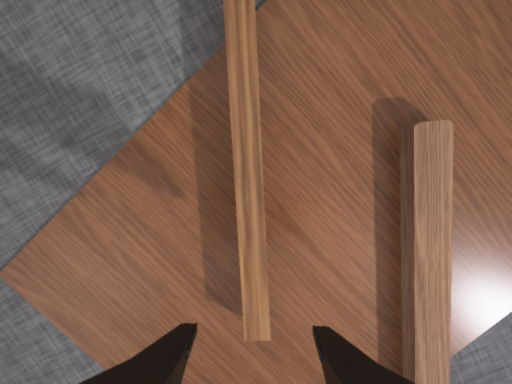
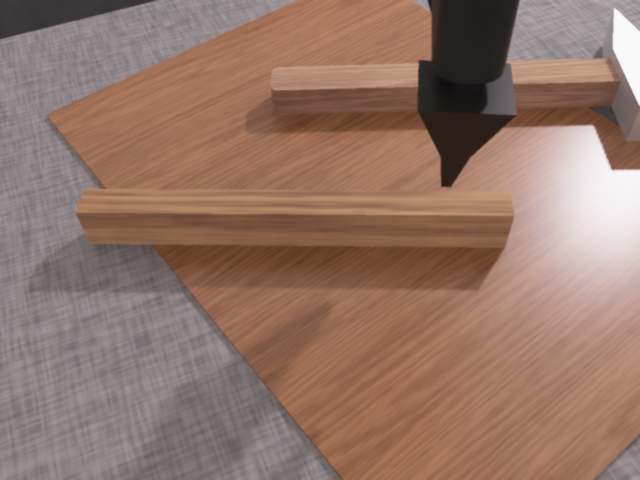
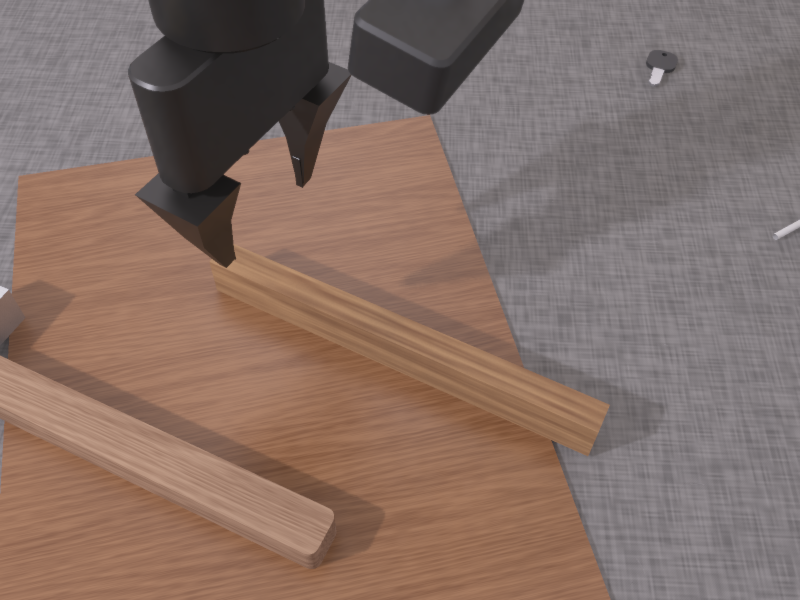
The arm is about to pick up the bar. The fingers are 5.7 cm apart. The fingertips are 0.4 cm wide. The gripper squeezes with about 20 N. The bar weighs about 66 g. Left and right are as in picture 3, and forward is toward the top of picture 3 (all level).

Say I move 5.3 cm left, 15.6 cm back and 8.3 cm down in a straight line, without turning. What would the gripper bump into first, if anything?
The hammer
